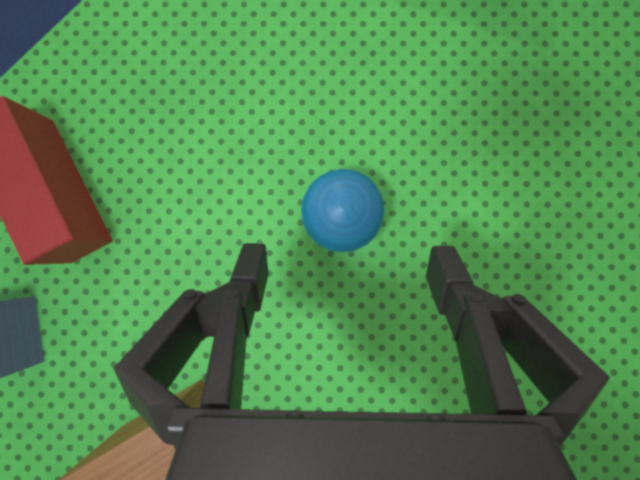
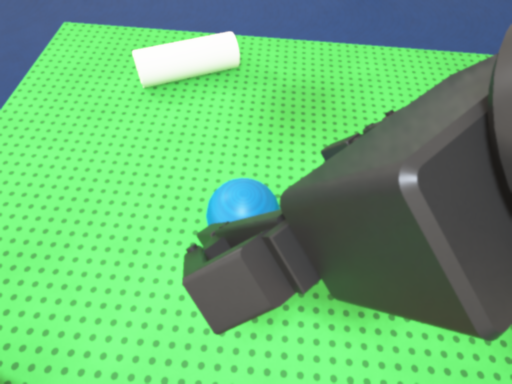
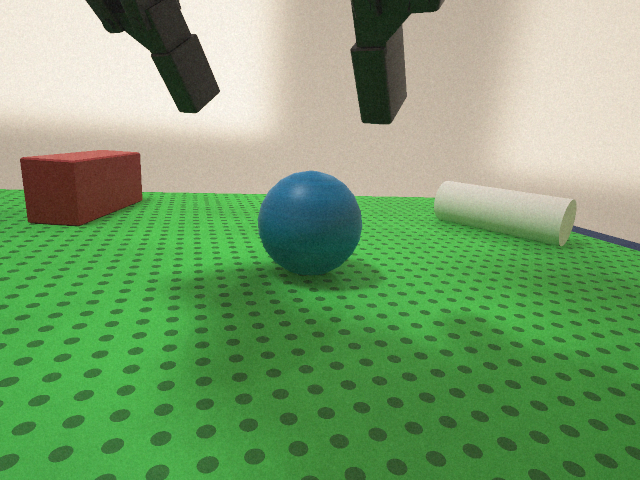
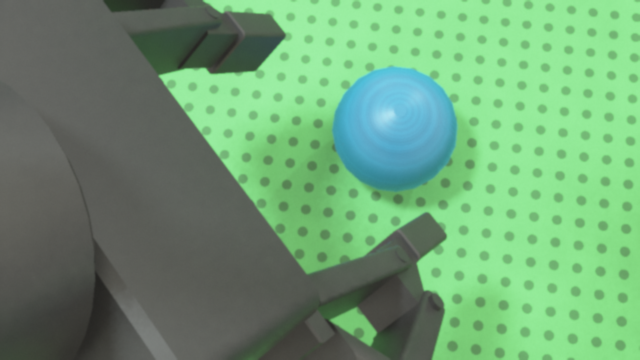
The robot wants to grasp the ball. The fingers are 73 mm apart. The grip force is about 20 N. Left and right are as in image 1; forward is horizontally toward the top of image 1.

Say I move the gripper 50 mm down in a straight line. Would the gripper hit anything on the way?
No
